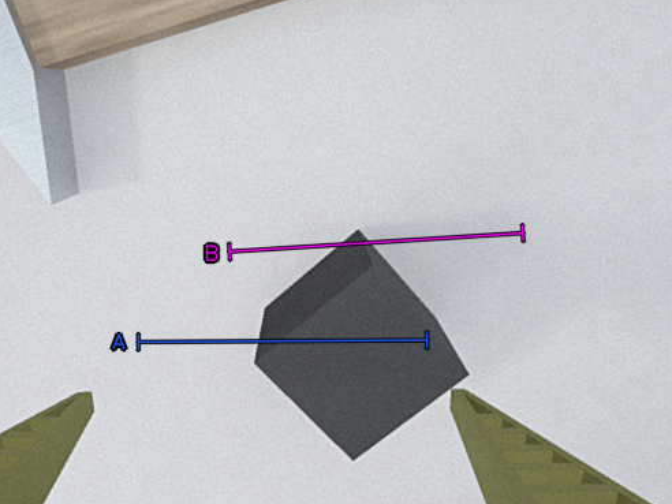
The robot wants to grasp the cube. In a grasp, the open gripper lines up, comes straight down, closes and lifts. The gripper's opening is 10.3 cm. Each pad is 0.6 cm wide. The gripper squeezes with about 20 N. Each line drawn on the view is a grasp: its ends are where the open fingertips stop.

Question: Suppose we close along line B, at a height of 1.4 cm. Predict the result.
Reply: It slips out as the fingers close.
